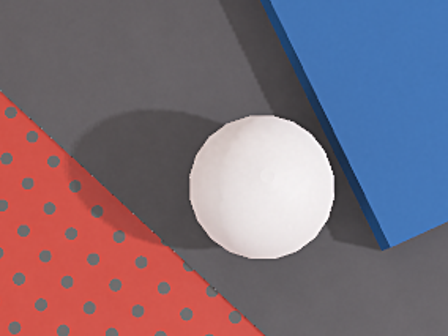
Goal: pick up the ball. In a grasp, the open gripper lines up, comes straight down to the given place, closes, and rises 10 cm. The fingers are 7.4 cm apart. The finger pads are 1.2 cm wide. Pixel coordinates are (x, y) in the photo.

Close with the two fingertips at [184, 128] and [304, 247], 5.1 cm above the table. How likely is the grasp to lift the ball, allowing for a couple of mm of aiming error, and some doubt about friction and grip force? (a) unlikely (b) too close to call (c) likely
b
